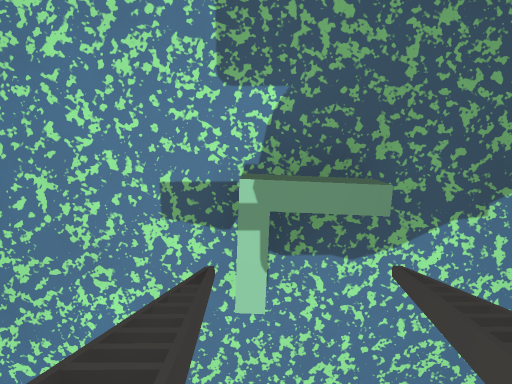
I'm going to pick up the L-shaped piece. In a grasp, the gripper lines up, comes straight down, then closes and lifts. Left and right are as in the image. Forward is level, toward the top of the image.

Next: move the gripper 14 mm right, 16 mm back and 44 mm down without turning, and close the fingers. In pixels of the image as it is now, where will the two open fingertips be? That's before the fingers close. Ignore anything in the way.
(247, 267) and (382, 267)

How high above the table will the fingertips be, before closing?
11 mm

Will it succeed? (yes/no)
no

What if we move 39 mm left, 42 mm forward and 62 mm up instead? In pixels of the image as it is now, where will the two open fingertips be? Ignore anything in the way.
(16, 208) and (346, 206)

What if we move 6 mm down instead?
(216, 267) and (386, 266)

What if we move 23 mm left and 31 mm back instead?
(166, 334) and (337, 333)

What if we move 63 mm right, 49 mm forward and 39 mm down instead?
(337, 157) and (484, 157)

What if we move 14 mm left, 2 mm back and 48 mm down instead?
(201, 243) and (334, 242)

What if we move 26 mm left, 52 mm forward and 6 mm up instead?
(147, 157) and (342, 156)

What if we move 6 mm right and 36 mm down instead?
(234, 246) and (376, 245)

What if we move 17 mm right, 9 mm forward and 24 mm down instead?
(253, 237) and (407, 237)
